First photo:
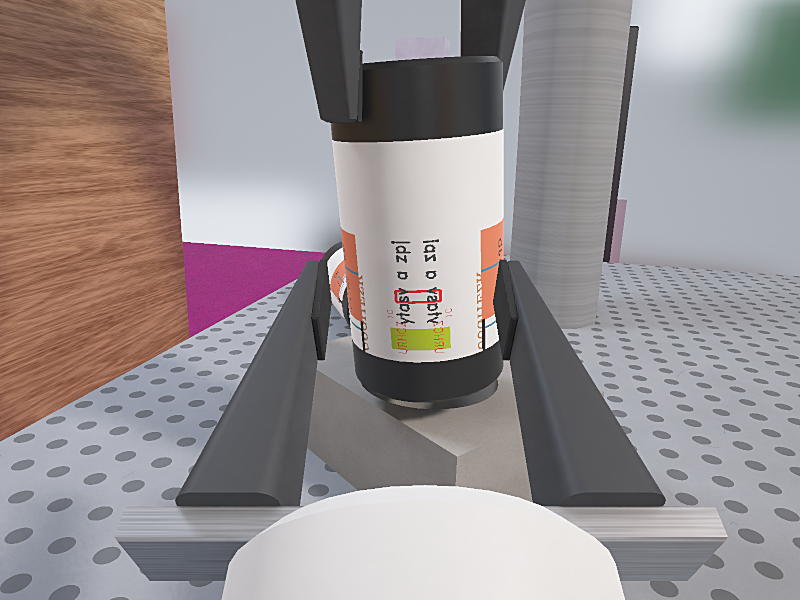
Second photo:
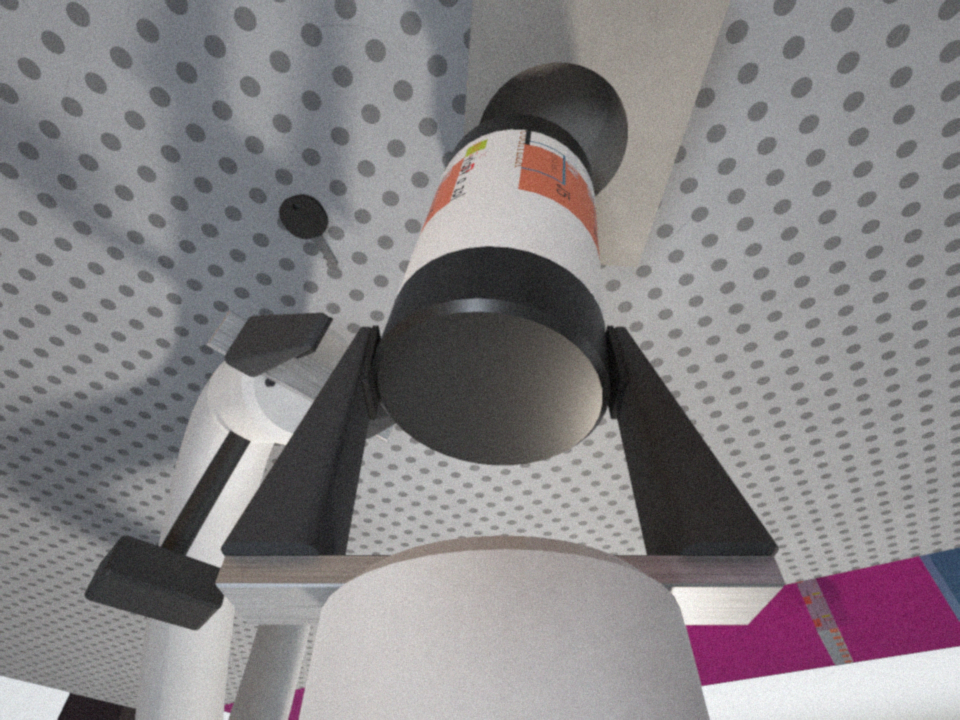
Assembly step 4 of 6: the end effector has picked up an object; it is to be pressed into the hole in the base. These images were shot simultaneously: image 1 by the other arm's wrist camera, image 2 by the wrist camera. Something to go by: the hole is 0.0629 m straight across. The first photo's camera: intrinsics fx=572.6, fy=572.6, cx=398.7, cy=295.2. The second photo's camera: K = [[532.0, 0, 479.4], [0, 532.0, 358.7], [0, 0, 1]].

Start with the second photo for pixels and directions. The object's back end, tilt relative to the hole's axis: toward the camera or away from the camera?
toward
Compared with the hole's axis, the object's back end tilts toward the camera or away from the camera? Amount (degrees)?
toward, 1.9°
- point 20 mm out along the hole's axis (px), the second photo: (556, 166)
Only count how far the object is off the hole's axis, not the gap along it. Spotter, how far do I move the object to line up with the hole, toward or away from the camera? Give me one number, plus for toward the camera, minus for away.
+9 mm
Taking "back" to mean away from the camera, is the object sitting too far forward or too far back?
too far back
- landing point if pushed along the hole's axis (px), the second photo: (516, 175)
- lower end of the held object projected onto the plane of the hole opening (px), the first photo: (427, 395)
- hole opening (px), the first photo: (428, 377)
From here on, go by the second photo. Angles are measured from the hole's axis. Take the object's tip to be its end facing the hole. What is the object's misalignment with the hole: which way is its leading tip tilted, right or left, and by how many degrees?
Right, 6.4 degrees
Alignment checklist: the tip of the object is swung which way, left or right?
right
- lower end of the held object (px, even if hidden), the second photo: (517, 189)
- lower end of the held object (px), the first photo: (428, 367)
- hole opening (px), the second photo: (551, 145)
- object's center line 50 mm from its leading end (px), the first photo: (423, 251)
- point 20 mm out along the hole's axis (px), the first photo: (430, 336)
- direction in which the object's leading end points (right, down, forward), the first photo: [0.06, 0.94, 0.34]
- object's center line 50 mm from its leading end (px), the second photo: (508, 254)
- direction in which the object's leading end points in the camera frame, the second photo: [0.12, -0.69, 0.72]
